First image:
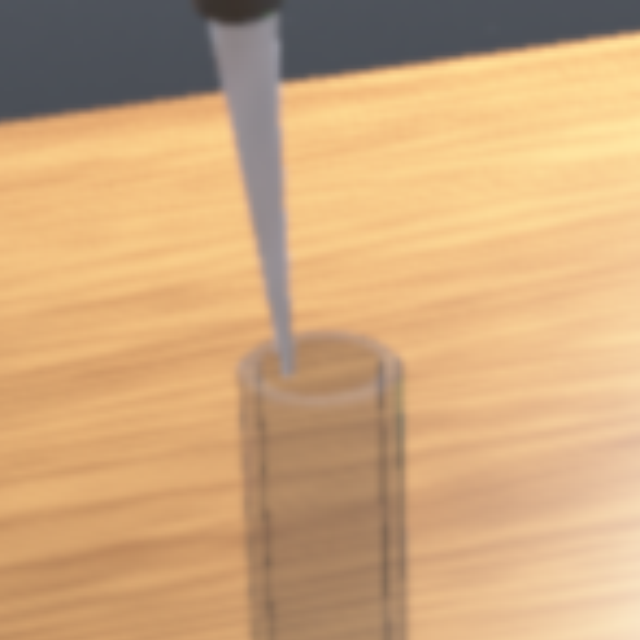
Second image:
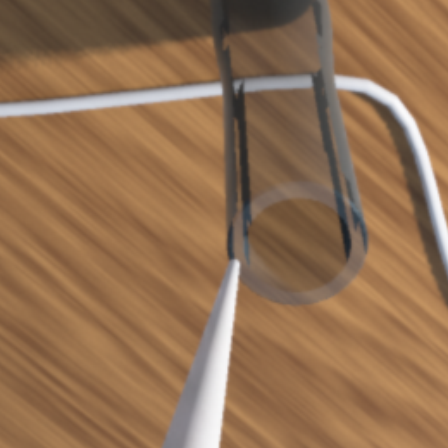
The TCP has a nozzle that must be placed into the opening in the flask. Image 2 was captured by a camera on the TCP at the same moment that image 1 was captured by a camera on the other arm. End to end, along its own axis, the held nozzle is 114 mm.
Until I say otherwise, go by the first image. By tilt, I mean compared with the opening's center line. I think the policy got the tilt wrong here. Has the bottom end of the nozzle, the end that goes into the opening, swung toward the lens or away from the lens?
away
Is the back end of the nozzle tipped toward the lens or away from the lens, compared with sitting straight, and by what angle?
Toward the lens, 7°
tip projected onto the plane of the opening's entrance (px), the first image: (289, 399)
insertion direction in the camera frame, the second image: [0.00, -0.34, 0.94]
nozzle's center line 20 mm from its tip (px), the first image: (269, 228)
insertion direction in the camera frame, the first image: [0.05, 0.91, 0.41]
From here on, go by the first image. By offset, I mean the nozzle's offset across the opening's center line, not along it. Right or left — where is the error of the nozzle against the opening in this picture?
Left
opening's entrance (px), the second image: (297, 245)
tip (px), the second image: (234, 263)
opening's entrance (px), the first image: (319, 366)
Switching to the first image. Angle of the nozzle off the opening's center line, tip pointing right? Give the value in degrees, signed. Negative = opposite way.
4
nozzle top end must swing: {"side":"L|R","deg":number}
{"side":"R","deg":4}
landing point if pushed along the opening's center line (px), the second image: (233, 250)
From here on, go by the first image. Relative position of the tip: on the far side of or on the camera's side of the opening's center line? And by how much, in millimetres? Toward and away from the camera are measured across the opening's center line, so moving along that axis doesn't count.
8.2 mm to the camera's side
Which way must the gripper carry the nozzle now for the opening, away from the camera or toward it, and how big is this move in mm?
Away from the camera, 8.2 mm.
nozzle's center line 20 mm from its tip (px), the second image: (213, 350)
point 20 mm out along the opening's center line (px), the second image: (307, 329)
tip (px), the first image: (288, 373)
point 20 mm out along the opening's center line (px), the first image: (314, 214)
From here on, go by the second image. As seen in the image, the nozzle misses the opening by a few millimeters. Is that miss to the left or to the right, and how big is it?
To the left, 9.0 mm
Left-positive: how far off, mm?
9.0 mm
